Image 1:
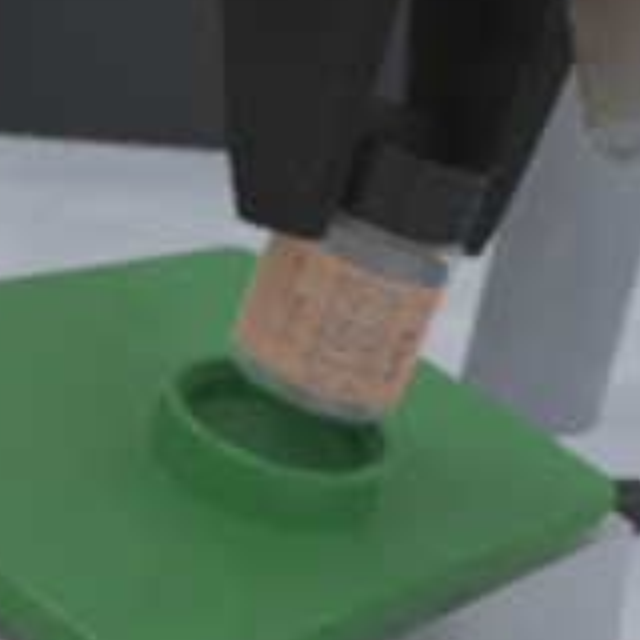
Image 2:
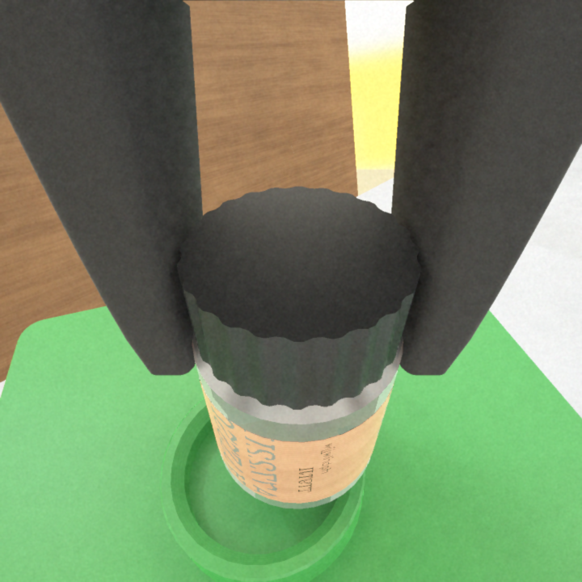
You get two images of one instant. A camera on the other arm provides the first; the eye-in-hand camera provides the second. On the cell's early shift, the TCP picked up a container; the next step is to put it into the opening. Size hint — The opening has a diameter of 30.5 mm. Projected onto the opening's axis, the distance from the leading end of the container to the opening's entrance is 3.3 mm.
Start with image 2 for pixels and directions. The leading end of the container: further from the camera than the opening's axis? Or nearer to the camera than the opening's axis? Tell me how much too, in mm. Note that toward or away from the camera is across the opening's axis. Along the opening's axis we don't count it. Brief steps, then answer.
Image 2: leading end at (295, 430), opening at (262, 458)
Image 1: leading end at (307, 383), opening at (282, 414)
Let g be the gap along the axis, d the offset away from image 2's camera, and s the offset to the right in image 2
s ≈ 7.2 mm
In image 2 it looks 2.9 mm out along the axis: 0.42 g + 0.9 d - 0.09 s = 2.9
In image 1 it looks 6.1 mm out along the axis: 0.91 g + 0.24 d + 0.35 s = 6.1
Solving: g = 3.3 mm, d = 2.4 mm
Final answer: Further, 2.4 mm
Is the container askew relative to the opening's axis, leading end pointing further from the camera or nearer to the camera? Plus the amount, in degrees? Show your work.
If it were straight, the container would be seen about 28° from end-on
It's seen about 27° from end-on
Its tail end leans 28 - 27 = 1° nearer to the camera, so its leading end points further from the camera
Final answer: Further, 1°
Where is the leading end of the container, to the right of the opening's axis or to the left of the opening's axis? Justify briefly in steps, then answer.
Leading end at (295, 430), opening at (262, 458)
Gap along the axis ≈ 3.3 mm
Pushed straight in, it lands at (296, 438)
Its miss has a component of 37.6 px to the right
Scale that way ≈ 5.22 px/mm
Offset = 37.6 / 5.22 = 7.2 mm
Final answer: Right
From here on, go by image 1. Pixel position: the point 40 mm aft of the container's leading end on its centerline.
(403, 154)
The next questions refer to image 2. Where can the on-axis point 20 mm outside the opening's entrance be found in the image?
(247, 402)
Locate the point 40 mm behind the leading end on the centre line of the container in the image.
(298, 273)
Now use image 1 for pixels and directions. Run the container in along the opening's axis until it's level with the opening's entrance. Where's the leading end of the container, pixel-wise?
(301, 400)
